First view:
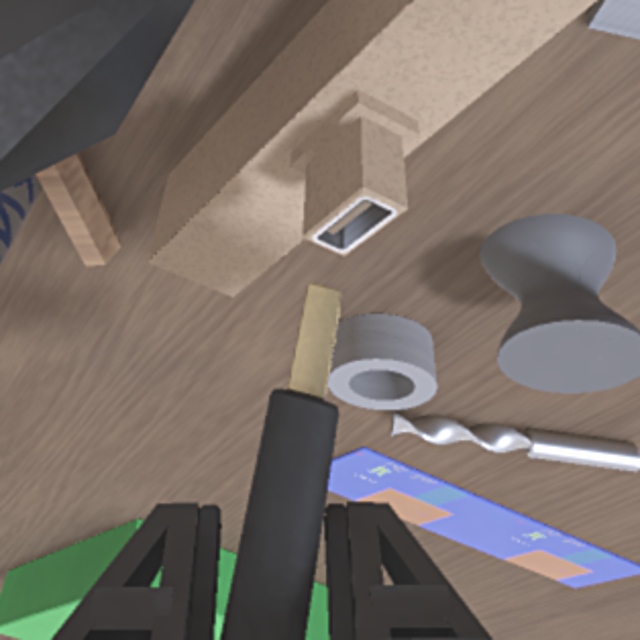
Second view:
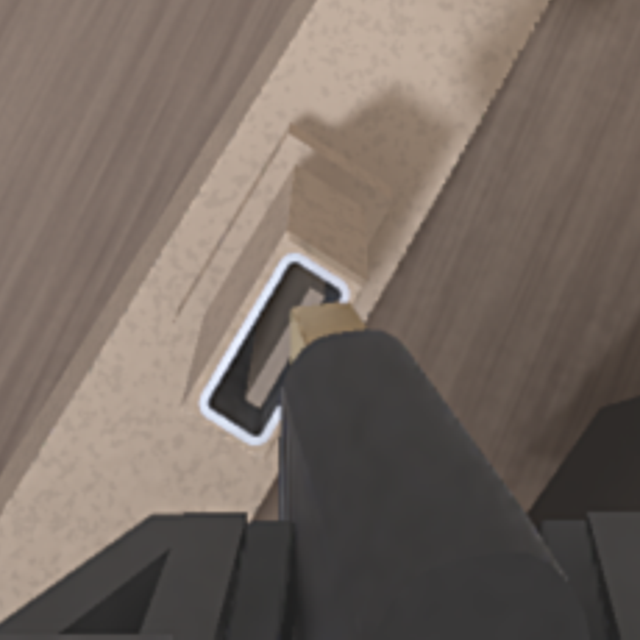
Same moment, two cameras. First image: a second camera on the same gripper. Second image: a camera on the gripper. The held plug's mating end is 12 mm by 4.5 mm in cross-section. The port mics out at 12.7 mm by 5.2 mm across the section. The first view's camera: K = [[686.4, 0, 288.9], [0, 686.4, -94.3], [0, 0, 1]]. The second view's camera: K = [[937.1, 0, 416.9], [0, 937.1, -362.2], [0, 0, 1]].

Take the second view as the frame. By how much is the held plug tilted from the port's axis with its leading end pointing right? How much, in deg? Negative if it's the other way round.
-8
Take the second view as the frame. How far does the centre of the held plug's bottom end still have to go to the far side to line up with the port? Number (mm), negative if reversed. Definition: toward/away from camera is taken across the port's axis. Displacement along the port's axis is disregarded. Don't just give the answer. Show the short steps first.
The second view: leading end at [321, 403], port at [275, 347]
The first view: leading end at [324, 297], port at [353, 225]
Let g be the gap along the axis, d the offset away from the second view's camera, and s the offset to the right in the second view
s ≈ 3.8 mm
In the second view it looks 3.0 mm out along the axis: 0.5 g + 0.86 d - 0.03 s = 3.0
In the first view it looks 9.0 mm out along the axis: 0.84 g - 0.53 d - 0.07 s = 9.0
Solving: g = 9.7 mm, d = -2.0 mm
Final answer: 2.0
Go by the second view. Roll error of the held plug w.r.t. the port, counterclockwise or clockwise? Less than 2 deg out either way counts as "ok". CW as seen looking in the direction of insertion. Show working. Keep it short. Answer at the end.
Across its leading end, its midline runs from [289, 408] to [352, 399]
Matched to the port, that would run from [295, 386] to [348, 421]
So it's rolled about 33° counterclockwise
Final answer: Counterclockwise
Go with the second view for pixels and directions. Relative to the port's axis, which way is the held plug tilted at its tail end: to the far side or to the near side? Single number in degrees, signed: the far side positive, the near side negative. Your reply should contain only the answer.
-16
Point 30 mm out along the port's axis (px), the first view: [355, 478]
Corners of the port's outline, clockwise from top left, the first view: [314, 238], [364, 197], [394, 211], [343, 250]
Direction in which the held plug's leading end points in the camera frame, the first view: [0.23, -0.73, 0.65]
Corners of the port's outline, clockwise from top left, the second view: [291, 257], [345, 291], [258, 440], [203, 405]
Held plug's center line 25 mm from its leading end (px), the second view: [395, 594]
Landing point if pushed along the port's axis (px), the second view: [324, 321]
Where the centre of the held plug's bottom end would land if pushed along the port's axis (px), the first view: [326, 230]
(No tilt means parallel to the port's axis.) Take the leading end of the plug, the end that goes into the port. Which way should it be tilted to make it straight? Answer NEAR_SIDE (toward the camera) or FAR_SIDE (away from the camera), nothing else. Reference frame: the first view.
FAR_SIDE
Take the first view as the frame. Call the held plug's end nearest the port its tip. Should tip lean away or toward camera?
away
